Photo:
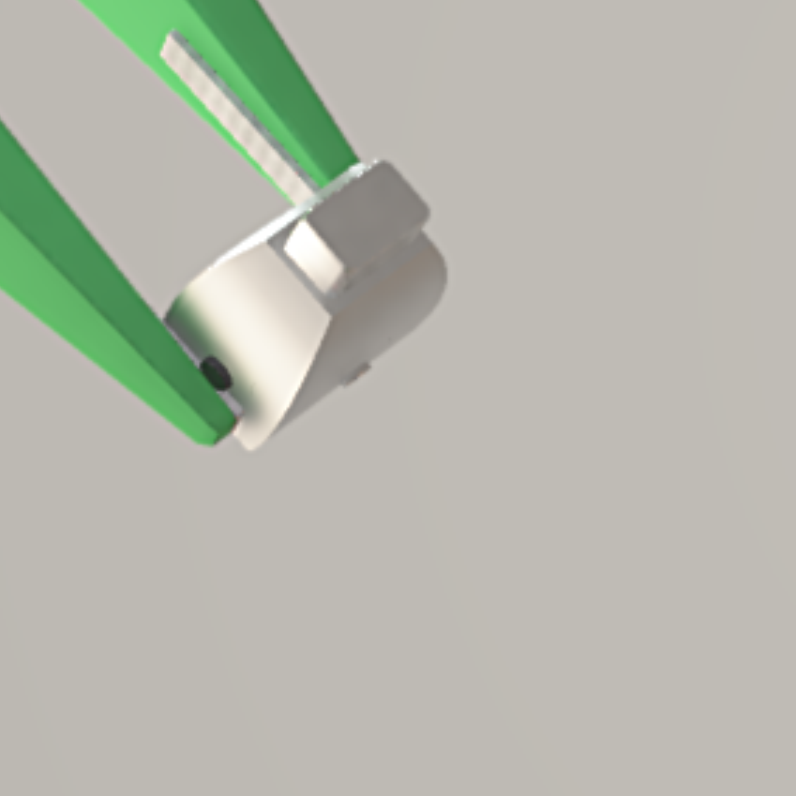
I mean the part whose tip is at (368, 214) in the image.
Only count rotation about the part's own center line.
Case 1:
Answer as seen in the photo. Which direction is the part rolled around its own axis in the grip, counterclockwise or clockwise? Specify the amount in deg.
0.0°
